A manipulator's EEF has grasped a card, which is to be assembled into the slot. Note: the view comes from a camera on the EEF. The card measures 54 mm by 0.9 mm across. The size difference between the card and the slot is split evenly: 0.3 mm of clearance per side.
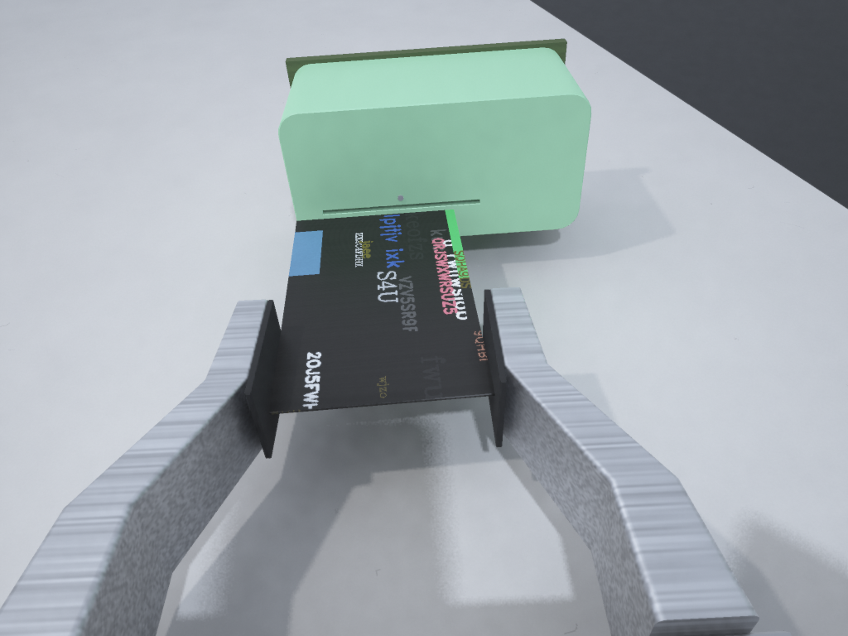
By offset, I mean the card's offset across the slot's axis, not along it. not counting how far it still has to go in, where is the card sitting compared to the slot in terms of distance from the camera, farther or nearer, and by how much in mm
farther, 1.4 mm
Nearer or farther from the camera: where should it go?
nearer
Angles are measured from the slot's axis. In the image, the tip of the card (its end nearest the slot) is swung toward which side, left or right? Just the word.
left
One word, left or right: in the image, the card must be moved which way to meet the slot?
right
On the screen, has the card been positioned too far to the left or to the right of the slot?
It has been positioned too far to the left.
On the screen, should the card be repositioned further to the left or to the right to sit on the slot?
It should be repositioned further to the right.
